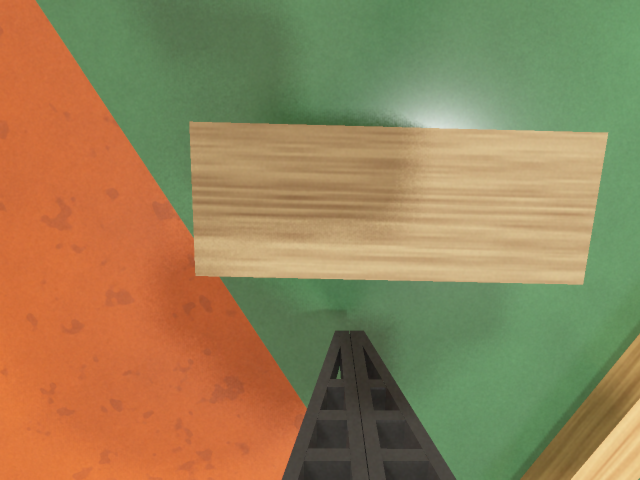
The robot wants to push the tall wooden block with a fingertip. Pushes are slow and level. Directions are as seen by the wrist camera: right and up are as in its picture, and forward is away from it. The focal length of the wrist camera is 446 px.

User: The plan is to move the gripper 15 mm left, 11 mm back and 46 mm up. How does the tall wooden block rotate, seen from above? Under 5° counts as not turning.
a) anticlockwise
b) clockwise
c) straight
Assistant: b
